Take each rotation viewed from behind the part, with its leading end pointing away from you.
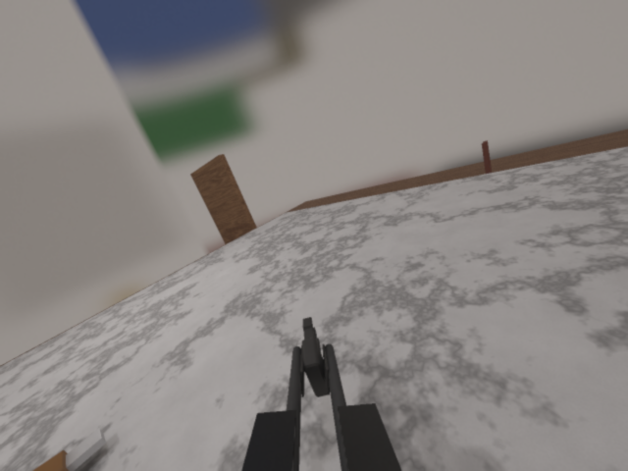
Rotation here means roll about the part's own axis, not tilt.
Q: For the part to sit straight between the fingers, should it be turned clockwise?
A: yes

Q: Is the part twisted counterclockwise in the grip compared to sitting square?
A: yes
